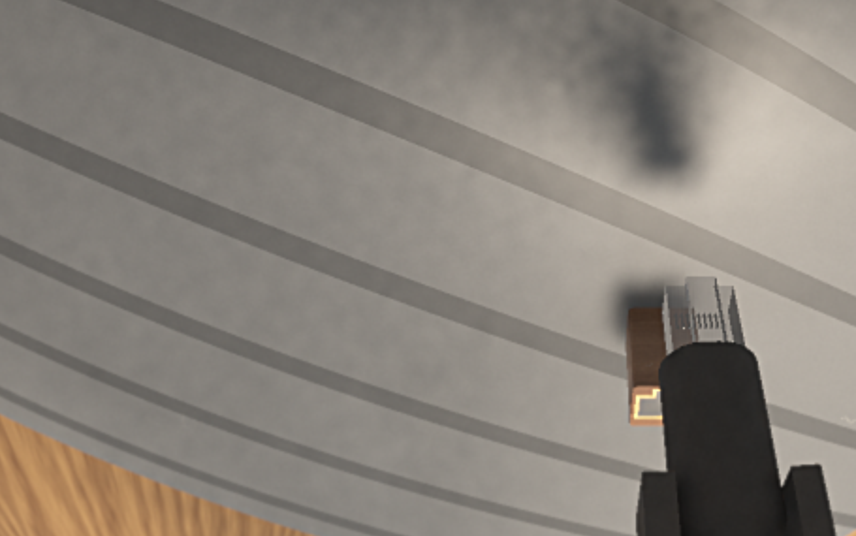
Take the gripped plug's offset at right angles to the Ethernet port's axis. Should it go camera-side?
No.

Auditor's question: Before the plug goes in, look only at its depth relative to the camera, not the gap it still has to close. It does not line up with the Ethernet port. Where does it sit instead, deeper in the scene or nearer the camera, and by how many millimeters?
Nearer the camera, 34.0 mm

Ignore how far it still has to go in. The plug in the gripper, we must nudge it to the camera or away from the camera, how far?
Away from the camera, 34.0 mm.

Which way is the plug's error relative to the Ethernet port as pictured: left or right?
Right

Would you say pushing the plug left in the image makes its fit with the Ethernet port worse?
No

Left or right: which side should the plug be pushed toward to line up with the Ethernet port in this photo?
left
